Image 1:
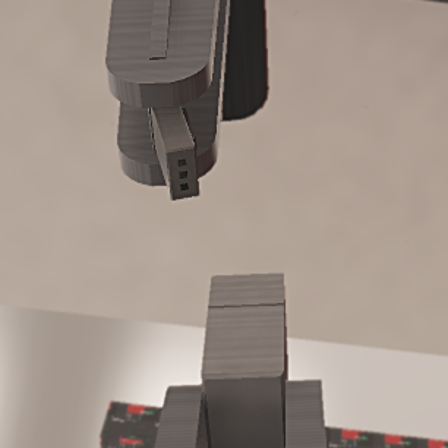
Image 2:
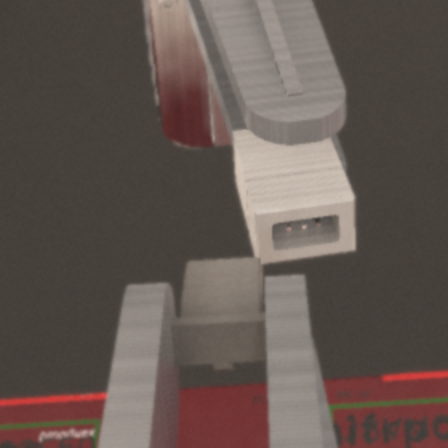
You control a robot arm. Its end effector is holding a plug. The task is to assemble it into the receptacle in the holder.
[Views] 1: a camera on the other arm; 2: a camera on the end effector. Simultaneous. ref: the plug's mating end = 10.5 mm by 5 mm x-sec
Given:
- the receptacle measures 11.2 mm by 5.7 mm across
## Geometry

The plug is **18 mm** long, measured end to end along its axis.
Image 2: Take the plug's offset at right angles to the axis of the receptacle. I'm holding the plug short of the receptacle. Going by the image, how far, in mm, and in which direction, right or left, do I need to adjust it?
13.5 mm, right
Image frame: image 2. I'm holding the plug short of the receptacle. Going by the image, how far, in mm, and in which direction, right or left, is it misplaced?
13.5 mm, left
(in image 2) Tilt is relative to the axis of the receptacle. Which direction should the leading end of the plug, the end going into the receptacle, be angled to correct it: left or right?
left
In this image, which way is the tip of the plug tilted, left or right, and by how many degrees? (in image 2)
Right, 6 degrees
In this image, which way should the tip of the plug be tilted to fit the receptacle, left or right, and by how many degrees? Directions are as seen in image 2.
Left, 6 degrees
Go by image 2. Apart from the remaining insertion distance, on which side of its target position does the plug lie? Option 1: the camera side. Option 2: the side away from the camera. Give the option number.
1
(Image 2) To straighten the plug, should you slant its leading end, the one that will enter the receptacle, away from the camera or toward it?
toward
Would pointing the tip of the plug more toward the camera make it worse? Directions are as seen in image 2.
No
